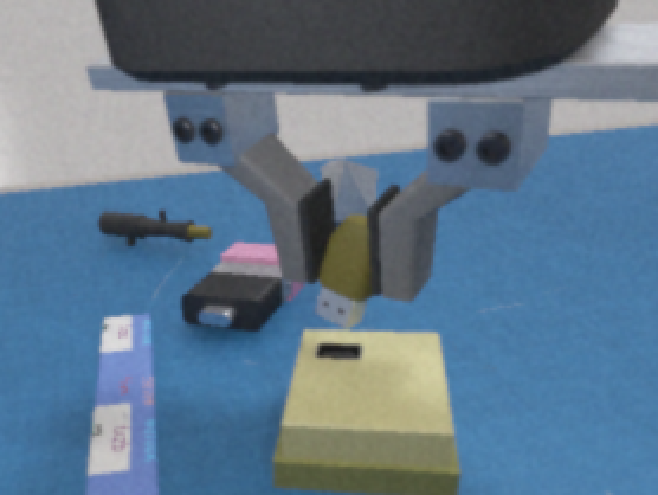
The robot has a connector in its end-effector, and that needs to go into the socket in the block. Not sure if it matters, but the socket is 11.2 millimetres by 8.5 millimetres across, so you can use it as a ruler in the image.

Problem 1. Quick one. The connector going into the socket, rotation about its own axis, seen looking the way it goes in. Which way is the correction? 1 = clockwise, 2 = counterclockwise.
2
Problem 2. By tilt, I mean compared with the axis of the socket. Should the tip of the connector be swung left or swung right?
It should be swung right.
